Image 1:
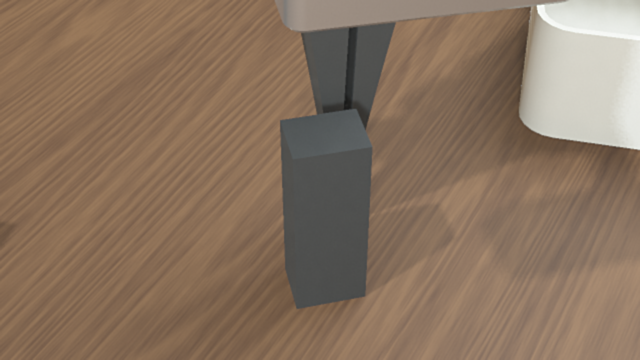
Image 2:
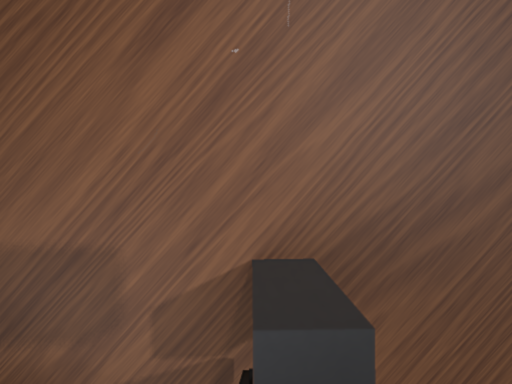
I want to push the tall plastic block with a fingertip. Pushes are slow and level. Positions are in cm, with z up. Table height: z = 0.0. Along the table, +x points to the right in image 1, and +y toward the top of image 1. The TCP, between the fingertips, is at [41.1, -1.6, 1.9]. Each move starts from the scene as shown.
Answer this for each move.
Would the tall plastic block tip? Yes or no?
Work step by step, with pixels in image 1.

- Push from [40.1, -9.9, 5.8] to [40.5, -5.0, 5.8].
Center of mass: [325, 213]
Path: [312, 282] to [324, 166]
The push is 5.8 cm up, and the edge of the base is 1.1 cm past the center of mass.
Tipping takes table friction over about 0.2, and most tables have more.
Answer: Yes

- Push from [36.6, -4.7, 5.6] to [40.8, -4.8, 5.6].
Center of mass: [325, 213]
Path: [204, 165] to [332, 167]
The push is 5.6 cm up, and the edge of the base is 1.3 cm past the center of mass.
Tipping takes table friction over about 0.2, and most tables have more.
Answer: Yes
